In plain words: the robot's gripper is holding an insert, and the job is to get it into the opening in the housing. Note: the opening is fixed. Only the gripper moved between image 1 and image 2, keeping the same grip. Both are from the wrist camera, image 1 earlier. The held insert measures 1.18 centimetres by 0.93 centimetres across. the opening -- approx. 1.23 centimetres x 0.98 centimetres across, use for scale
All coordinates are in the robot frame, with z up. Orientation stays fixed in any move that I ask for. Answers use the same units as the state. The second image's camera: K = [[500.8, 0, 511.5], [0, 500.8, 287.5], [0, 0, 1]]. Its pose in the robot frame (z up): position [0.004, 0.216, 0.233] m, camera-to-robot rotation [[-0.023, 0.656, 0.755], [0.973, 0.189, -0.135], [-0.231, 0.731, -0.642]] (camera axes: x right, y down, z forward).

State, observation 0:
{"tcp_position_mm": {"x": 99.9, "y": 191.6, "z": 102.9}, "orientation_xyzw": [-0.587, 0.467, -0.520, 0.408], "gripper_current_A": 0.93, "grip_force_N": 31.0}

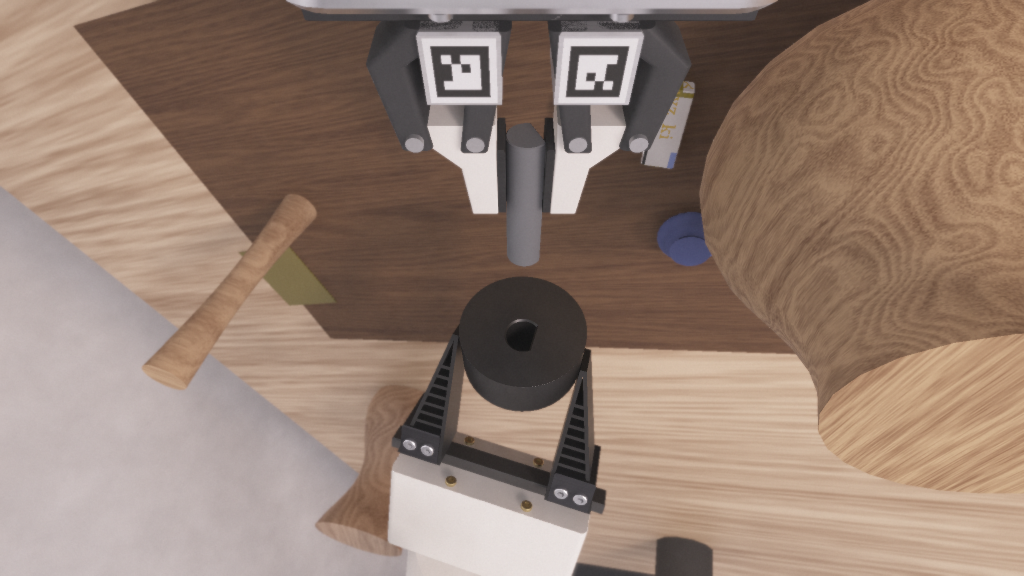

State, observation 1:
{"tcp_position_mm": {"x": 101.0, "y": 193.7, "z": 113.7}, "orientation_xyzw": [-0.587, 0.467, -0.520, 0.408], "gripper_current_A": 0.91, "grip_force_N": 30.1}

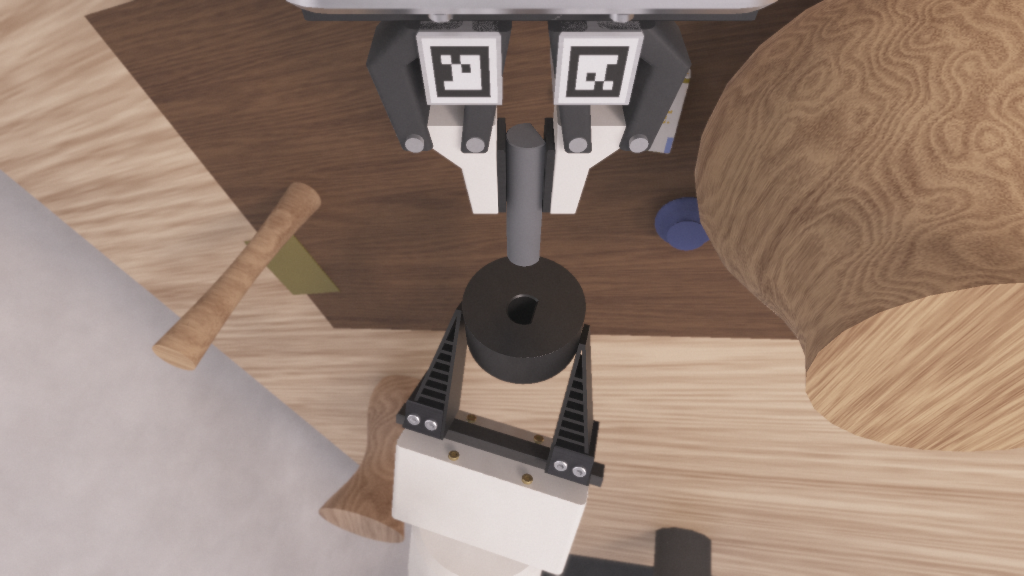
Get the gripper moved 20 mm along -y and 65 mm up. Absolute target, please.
{"x": 101.0, "y": 173.7, "z": 178.7}

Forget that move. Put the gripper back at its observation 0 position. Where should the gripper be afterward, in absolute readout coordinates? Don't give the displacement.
{"x": 99.9, "y": 191.6, "z": 102.9}

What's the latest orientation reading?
[-0.587, 0.467, -0.520, 0.408]

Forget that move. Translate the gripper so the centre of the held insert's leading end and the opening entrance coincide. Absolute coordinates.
{"x": 124.1, "y": 195.9, "z": 119.3}
